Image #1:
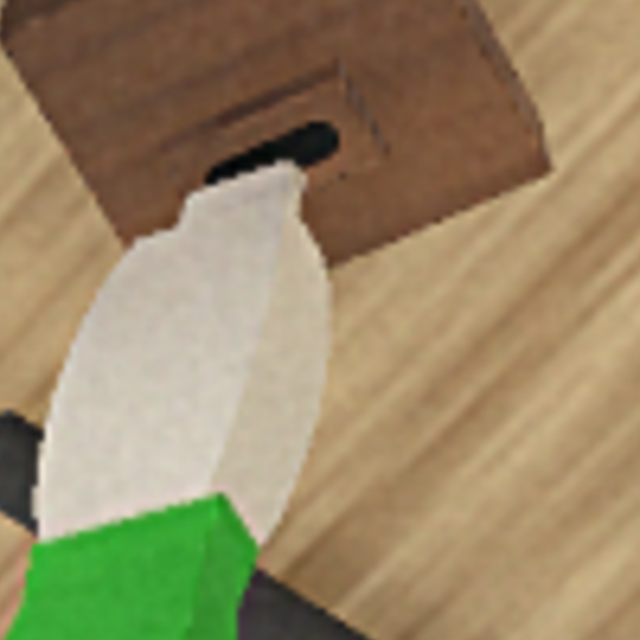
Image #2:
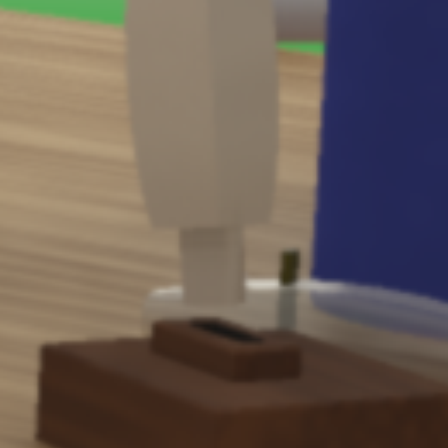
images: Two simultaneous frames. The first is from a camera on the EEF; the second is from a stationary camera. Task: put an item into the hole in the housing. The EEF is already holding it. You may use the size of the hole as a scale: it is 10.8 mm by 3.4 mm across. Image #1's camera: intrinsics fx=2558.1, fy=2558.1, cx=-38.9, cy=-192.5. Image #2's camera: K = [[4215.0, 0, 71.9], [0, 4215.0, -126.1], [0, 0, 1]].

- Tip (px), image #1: (245, 188)
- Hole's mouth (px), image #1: (272, 161)
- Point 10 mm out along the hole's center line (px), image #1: (274, 229)
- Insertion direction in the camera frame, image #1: [0.10, -0.35, 0.93]
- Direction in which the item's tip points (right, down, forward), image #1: [0.26, -0.44, 0.86]
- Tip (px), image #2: (214, 304)
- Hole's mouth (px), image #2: (226, 332)
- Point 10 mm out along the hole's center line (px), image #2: (232, 230)
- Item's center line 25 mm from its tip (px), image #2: (199, 47)
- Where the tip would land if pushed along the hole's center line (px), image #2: (213, 327)
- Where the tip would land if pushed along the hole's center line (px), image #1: (245, 173)
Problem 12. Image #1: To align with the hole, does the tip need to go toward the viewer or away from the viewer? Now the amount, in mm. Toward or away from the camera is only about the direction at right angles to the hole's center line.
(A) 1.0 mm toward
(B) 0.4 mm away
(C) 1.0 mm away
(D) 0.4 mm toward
A
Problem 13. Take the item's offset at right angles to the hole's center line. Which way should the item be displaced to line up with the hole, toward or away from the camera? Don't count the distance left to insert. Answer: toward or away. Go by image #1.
toward
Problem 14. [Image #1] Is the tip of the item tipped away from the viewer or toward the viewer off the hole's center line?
Toward
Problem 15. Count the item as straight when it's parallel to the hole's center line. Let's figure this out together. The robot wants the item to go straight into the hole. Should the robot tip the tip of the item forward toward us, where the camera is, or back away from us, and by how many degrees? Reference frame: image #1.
Back away from us, 6 degrees.
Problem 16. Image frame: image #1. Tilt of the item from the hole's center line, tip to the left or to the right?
Right
